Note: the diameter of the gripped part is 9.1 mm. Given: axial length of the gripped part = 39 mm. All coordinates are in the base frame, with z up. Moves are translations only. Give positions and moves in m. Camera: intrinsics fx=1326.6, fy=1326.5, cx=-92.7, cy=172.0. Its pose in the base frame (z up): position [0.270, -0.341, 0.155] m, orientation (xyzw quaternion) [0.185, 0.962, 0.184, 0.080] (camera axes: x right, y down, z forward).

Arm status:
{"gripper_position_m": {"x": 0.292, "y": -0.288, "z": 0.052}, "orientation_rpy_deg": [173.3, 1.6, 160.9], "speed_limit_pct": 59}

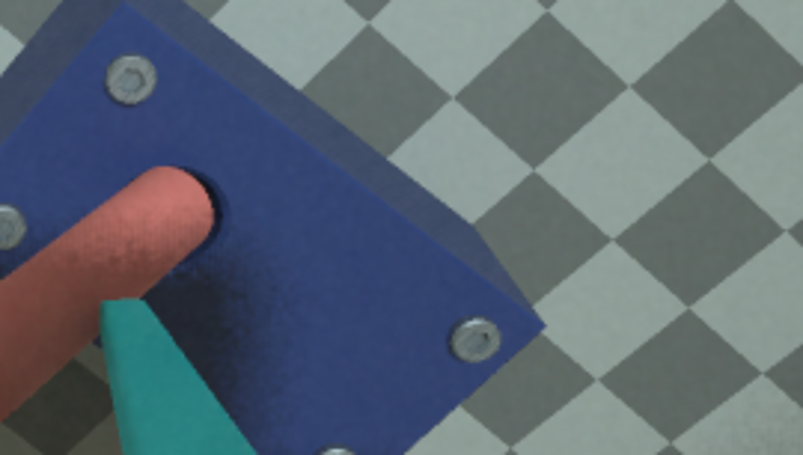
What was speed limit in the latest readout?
59%
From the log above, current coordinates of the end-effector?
{"x": 0.292, "y": -0.288, "z": 0.052}
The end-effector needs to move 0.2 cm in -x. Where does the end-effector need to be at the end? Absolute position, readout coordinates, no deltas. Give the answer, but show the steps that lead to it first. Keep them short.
Now at {"x": 0.292, "y": -0.288, "z": 0.052}
Move by {"x": -0.002, "y": 0.000, "z": 0.000}
x: 0.292 - 0.002 = 0.290
y: -0.288 + 0.000 = -0.288
z: 0.052 + 0.000 = 0.052
Answer: {"x": 0.290, "y": -0.288, "z": 0.052}
